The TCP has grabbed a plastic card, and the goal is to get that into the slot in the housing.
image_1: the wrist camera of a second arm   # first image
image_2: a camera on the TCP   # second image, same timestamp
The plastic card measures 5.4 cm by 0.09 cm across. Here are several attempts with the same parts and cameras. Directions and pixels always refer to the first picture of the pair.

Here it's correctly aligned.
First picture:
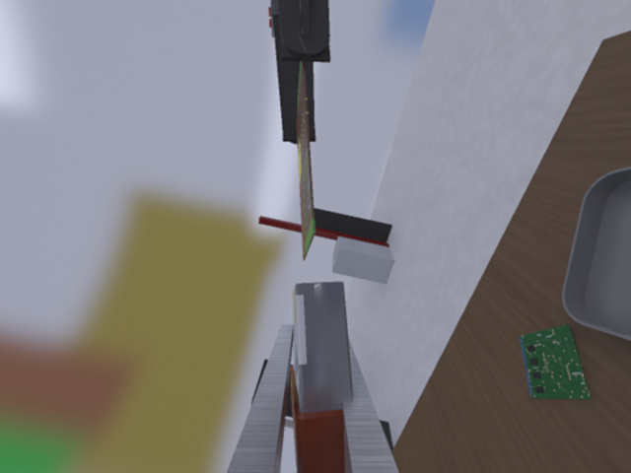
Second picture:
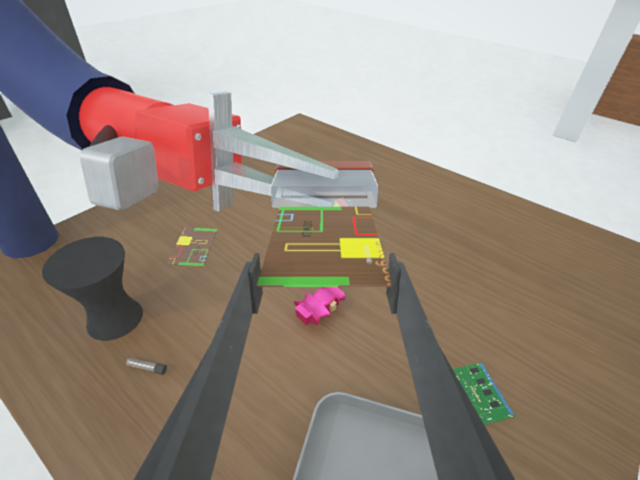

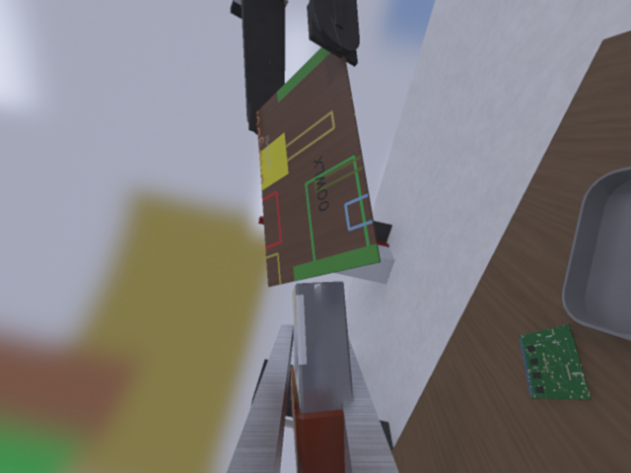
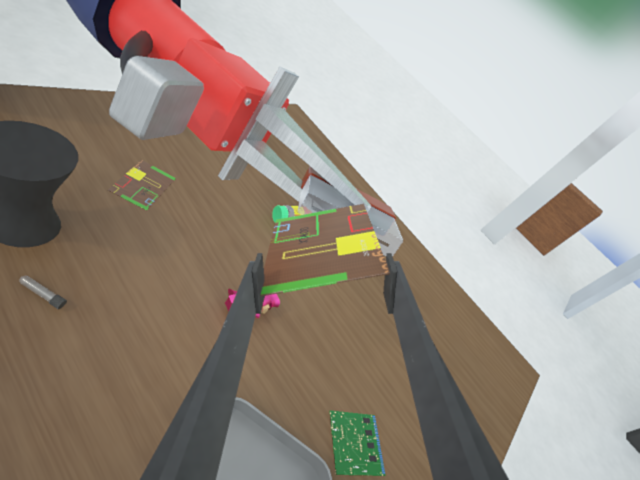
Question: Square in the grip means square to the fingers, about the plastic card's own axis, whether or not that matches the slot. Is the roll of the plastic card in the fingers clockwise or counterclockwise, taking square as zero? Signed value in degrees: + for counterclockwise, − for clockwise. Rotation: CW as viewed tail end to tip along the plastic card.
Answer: 11

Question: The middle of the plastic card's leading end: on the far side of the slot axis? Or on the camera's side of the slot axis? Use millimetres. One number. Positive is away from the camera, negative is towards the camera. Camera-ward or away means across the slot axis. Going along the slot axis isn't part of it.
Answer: -22.5
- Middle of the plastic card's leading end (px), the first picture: [314, 277]
